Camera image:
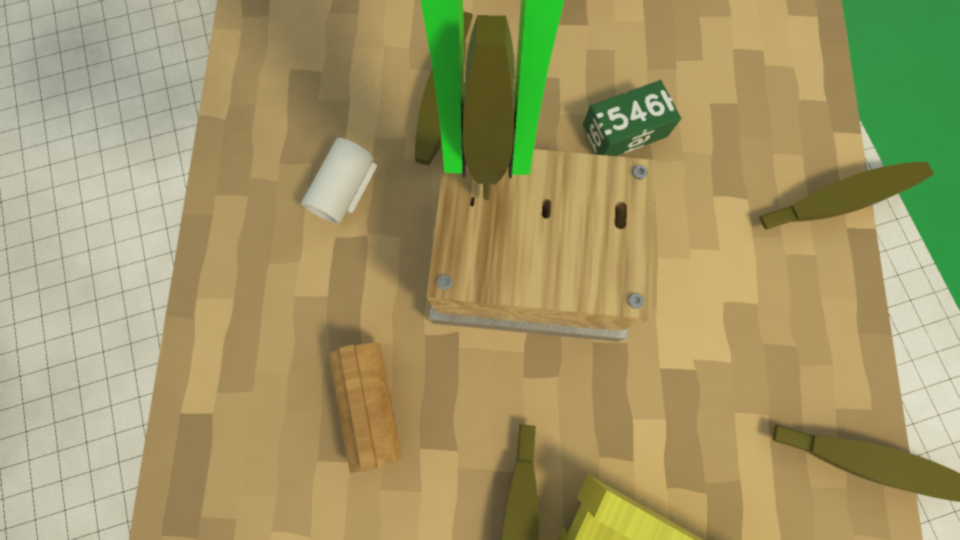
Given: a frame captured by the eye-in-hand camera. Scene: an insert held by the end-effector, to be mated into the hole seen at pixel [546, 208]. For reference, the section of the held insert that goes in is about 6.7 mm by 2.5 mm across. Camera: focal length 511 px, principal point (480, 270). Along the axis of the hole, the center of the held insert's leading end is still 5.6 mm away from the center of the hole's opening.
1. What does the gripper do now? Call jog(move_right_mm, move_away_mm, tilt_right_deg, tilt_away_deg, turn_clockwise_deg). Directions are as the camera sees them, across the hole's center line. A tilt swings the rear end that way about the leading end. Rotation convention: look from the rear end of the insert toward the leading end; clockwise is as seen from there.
jog(21.1, -0.1, 0, 0, 4)
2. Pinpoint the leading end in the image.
(486, 191)
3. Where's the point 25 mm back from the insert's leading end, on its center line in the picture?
(487, 159)
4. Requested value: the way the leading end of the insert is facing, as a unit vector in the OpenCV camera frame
[0.00, 0.22, 0.98]
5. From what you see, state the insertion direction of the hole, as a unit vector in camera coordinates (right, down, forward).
[0.00, 0.22, 0.98]
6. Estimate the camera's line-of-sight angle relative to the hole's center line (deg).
20.9
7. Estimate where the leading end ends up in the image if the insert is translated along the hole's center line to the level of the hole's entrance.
(486, 197)
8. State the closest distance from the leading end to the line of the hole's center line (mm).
21.1
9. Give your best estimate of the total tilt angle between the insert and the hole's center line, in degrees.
0.0
